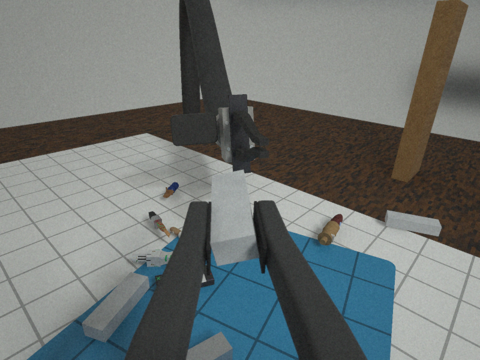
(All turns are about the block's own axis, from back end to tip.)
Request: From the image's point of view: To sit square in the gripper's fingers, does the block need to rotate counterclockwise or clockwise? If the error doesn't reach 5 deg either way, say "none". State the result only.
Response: Clockwise
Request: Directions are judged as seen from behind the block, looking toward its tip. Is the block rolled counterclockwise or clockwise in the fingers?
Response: Counterclockwise
